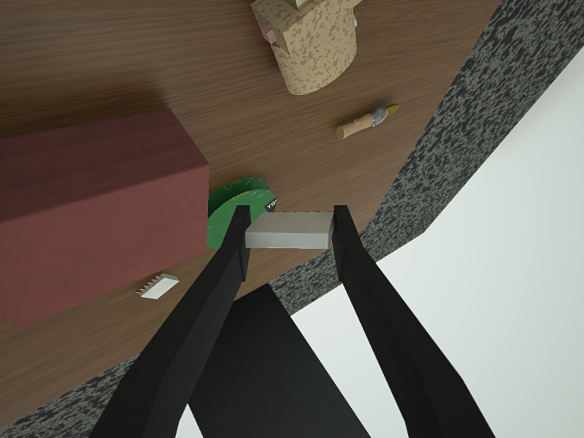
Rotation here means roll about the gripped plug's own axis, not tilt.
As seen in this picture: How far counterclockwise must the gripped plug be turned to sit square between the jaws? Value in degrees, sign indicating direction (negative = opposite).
-4
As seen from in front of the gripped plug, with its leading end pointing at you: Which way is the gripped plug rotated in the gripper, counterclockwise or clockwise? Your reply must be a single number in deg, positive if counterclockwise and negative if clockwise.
-4
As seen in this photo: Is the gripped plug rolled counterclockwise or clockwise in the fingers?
Counterclockwise
